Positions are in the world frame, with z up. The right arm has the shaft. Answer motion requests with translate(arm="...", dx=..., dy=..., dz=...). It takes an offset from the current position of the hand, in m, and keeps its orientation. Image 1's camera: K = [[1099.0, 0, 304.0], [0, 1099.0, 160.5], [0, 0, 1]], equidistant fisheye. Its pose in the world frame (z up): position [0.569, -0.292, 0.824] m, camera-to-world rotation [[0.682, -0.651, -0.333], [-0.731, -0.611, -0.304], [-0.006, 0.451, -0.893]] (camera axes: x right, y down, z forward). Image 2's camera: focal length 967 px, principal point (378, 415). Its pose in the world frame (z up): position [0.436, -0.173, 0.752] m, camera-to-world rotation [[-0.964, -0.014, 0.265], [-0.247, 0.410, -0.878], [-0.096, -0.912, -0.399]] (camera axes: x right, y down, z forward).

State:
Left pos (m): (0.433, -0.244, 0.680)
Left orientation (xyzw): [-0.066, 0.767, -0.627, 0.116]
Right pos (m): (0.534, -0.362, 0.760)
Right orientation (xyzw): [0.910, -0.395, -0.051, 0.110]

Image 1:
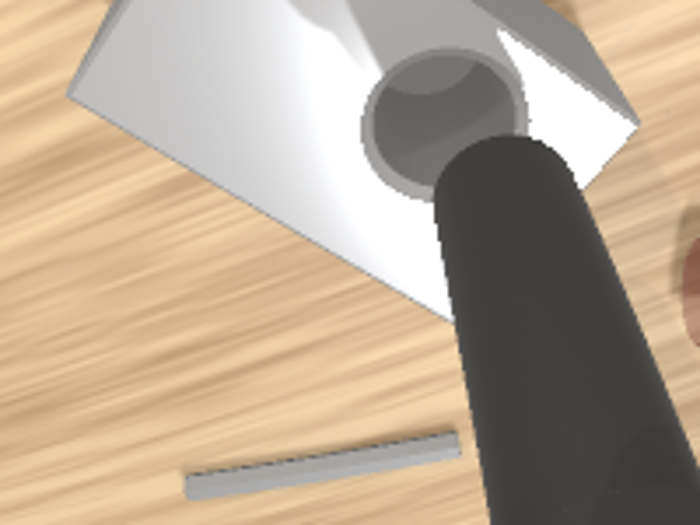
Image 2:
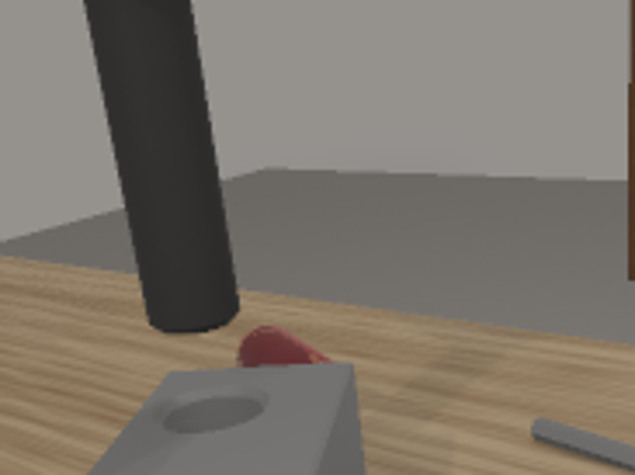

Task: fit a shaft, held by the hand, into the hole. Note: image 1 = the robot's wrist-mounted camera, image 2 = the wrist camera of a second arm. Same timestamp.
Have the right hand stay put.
translate(arm="right", dx=0.000, dy=0.000, dz=0.000)
